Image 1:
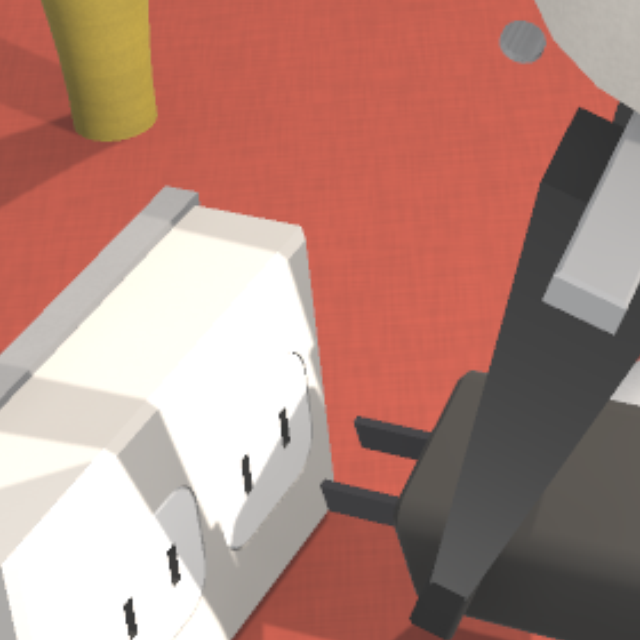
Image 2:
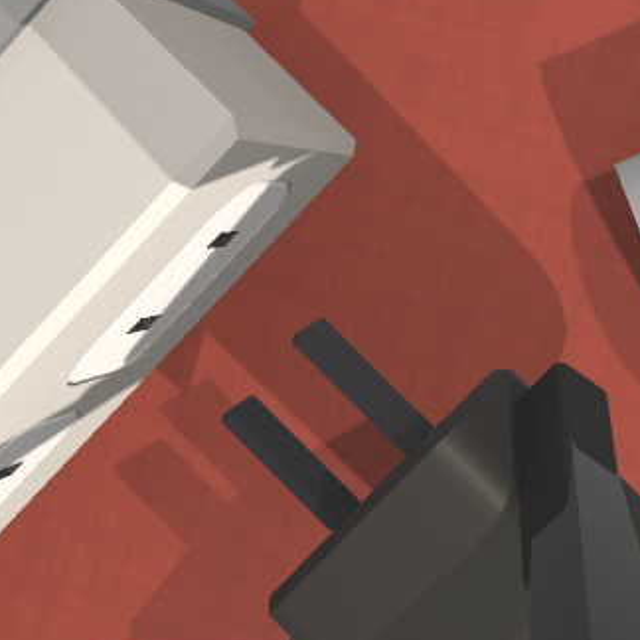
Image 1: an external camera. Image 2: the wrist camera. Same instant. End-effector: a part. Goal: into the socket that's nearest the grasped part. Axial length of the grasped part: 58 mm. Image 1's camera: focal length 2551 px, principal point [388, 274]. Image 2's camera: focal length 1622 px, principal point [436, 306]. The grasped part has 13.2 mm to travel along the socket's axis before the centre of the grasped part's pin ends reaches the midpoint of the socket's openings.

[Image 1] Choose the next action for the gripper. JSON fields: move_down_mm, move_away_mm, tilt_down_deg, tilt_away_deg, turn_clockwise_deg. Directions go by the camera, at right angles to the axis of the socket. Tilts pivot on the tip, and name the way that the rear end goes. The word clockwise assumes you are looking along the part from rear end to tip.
{"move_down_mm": 0.9, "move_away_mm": 0.4, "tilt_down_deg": 0, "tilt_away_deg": 0, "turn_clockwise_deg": 15}
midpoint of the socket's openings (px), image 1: [265, 451]
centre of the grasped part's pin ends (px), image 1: [341, 462]
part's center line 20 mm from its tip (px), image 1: [458, 490]
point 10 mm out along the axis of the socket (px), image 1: [322, 464]
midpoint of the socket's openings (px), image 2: [183, 282]
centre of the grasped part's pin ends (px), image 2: [270, 367]
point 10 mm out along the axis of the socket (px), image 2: [248, 347]
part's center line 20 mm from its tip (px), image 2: [403, 500]
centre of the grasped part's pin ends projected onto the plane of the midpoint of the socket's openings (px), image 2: [182, 280]
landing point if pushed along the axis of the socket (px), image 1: [266, 444]
